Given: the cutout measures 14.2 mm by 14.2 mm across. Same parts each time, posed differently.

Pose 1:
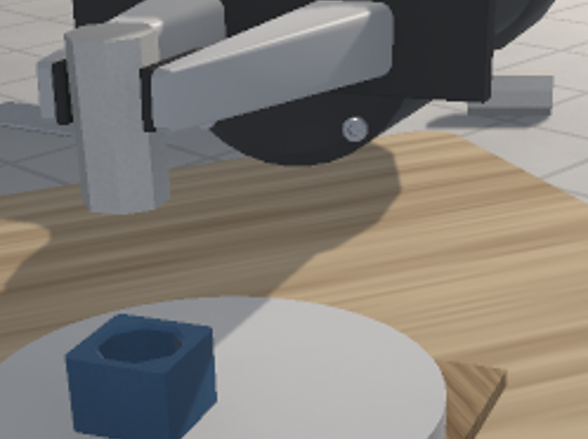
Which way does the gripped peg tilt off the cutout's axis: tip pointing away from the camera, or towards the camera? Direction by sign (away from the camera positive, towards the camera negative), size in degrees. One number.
0
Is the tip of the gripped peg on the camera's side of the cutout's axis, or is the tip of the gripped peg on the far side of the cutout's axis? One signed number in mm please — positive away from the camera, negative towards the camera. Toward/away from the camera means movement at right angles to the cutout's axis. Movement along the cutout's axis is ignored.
0
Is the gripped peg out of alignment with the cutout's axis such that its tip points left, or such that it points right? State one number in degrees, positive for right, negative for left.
0
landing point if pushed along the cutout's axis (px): x=139, y=341

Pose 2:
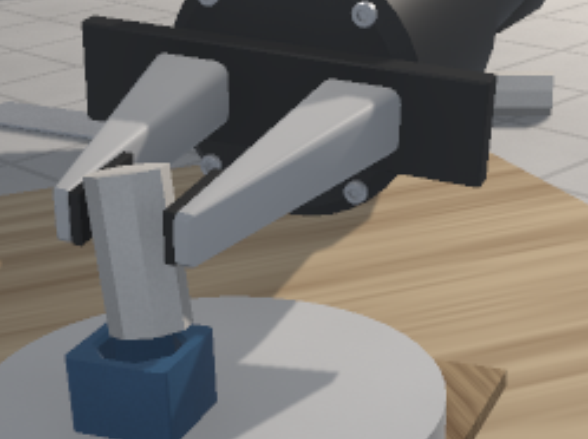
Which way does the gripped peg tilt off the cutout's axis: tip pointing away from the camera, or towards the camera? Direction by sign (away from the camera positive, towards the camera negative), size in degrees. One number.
-11
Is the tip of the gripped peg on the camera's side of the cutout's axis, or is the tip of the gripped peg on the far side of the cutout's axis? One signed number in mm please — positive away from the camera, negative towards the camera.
-1
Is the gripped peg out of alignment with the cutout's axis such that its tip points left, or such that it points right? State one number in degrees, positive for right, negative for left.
4
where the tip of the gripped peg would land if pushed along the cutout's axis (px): x=153, y=343

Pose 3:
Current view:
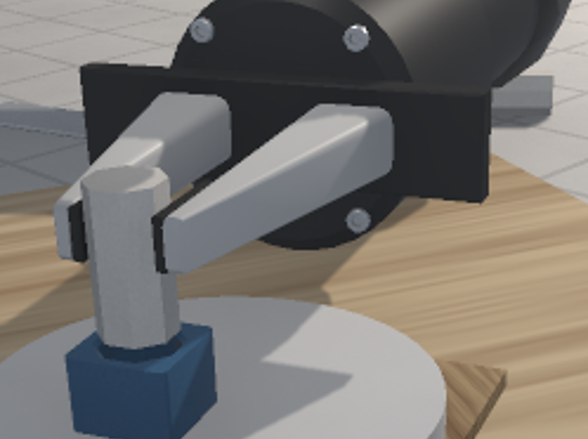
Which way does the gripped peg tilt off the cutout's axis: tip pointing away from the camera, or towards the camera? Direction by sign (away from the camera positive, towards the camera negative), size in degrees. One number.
0
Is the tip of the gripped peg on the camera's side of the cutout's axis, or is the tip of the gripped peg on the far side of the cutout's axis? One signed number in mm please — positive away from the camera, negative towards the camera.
0
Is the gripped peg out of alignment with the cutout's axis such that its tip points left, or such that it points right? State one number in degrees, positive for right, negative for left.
0
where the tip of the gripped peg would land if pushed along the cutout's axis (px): x=139, y=342

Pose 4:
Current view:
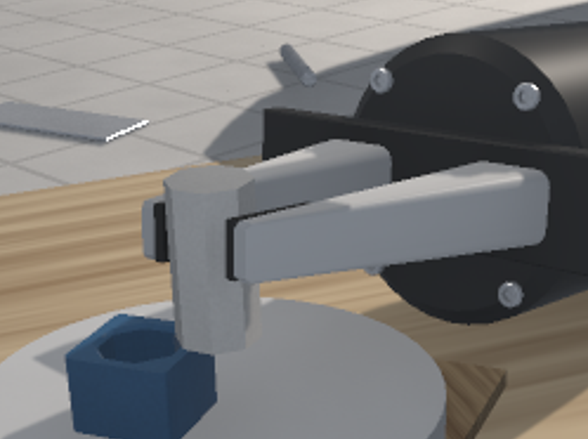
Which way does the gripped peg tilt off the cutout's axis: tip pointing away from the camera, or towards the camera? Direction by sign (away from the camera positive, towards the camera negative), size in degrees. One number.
0
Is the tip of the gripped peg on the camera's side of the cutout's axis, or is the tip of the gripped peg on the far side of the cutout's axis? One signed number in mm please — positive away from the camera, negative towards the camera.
-8
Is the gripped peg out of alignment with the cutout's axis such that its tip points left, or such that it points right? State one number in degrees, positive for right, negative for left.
0
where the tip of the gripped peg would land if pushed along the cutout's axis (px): x=219, y=356

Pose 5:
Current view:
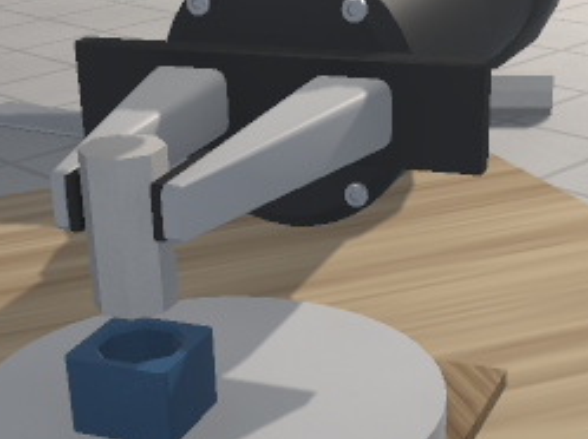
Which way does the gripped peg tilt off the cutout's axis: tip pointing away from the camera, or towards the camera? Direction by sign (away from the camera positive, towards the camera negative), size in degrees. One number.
0
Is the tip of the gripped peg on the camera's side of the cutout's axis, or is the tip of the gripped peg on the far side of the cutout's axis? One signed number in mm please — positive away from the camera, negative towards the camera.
0
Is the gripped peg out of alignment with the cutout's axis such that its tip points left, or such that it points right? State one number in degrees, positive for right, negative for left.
0
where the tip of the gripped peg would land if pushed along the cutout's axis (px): x=140, y=342

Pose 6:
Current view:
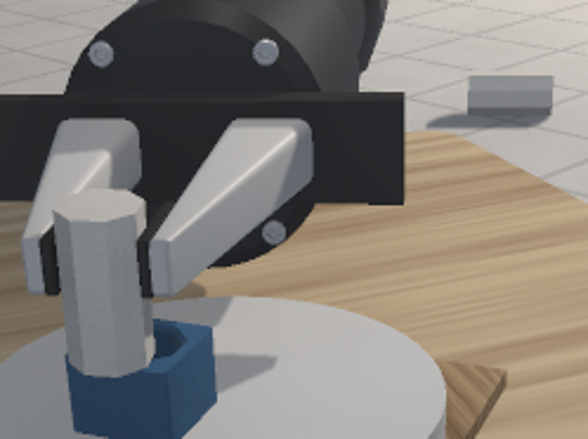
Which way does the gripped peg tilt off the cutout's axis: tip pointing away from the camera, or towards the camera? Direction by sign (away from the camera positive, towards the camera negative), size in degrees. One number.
3
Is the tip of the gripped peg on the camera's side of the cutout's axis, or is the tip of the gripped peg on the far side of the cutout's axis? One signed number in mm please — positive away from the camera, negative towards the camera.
-7
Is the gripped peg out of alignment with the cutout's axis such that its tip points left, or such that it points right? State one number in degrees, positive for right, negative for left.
-1
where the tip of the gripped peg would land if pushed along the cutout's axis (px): x=112, y=361

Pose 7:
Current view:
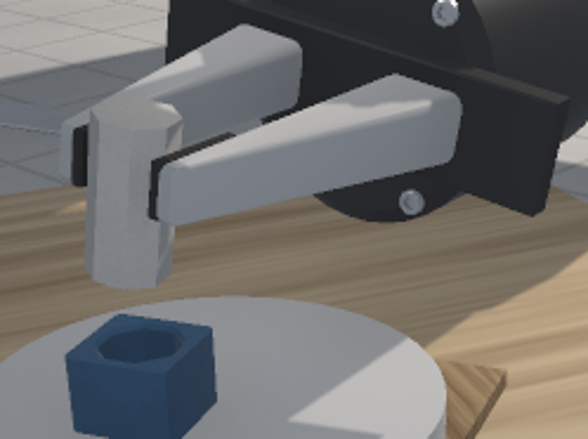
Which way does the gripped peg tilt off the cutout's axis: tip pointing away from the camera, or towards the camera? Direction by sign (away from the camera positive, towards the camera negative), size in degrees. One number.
6
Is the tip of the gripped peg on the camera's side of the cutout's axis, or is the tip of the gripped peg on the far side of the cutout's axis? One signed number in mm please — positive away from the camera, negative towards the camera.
-2
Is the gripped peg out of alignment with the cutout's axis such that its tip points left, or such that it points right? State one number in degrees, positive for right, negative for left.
-8
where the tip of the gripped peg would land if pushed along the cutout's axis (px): x=134, y=347

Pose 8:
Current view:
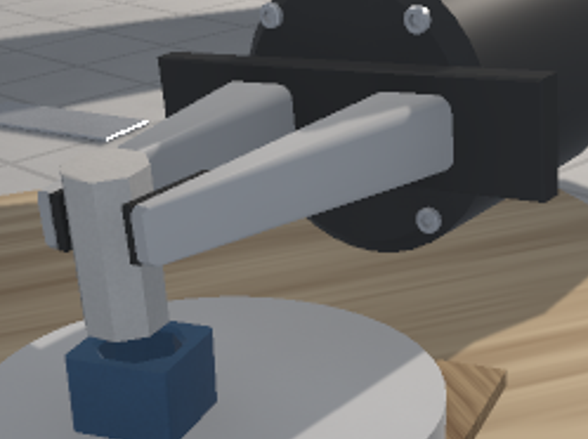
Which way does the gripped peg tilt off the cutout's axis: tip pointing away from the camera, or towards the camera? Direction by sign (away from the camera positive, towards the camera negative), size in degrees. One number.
3
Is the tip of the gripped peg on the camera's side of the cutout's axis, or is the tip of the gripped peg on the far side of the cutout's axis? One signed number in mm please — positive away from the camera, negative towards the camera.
-8
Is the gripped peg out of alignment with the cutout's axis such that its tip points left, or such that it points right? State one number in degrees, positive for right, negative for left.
2
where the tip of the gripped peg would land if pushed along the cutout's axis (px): x=130, y=363
